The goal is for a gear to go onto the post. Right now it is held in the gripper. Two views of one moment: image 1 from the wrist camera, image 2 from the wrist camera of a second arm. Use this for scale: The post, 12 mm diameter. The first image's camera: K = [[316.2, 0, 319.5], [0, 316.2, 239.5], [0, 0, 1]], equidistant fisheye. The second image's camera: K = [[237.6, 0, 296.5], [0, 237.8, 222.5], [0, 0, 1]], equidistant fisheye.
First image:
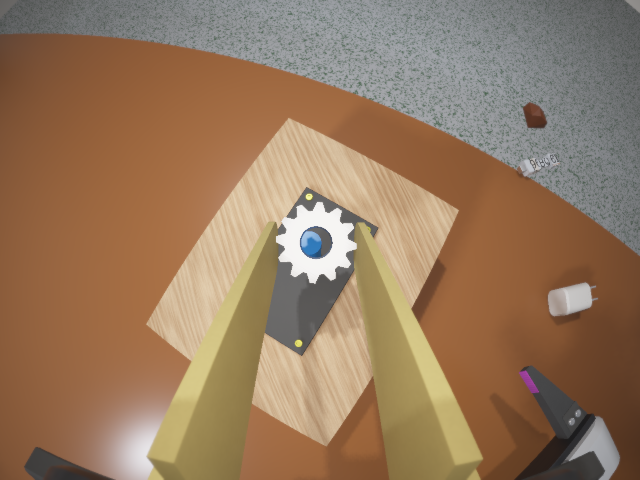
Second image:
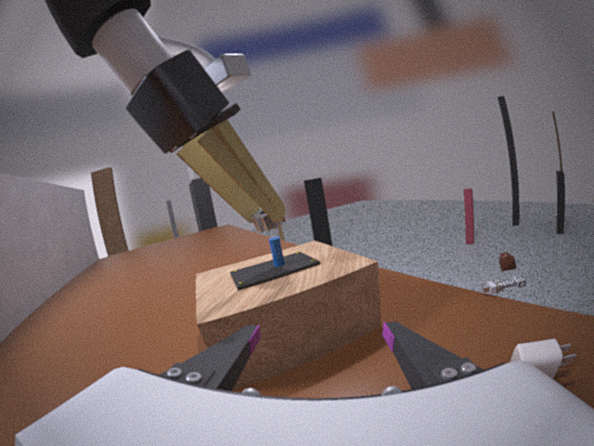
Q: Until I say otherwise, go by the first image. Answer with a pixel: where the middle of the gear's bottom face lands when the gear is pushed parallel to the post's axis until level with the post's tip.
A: (316, 250)
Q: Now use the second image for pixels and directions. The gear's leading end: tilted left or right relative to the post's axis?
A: Right
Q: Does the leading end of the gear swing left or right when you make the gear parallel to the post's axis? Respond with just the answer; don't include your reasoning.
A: Left
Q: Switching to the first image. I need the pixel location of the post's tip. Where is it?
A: (309, 242)
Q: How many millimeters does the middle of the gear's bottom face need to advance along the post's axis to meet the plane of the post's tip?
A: 15.8 mm
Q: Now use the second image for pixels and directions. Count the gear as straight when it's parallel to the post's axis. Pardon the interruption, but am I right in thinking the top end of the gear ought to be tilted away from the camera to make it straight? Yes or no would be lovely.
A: Yes
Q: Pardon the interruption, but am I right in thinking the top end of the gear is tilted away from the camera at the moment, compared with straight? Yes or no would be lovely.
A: No
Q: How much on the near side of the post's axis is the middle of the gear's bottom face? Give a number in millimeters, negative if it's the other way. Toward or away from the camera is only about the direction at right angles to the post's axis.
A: +5.3
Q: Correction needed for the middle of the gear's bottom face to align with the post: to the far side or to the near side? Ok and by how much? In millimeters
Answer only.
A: 5.3 mm to the far side
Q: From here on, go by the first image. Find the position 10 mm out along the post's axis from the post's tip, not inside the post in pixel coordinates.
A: (308, 237)
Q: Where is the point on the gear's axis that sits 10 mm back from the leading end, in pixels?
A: (316, 242)
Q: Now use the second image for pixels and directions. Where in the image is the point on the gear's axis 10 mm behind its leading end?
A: (267, 216)
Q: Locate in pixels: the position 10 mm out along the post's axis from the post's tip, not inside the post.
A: (272, 229)
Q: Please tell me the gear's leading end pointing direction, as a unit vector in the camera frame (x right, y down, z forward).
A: [0.31, 0.88, 0.37]
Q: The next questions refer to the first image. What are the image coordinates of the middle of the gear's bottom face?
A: (316, 242)
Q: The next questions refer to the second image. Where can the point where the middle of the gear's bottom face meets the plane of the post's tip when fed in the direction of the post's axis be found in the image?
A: (274, 239)
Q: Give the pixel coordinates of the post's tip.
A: (274, 238)
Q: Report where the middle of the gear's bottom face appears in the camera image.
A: (271, 224)
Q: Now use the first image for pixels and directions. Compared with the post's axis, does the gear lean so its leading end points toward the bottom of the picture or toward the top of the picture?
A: Up
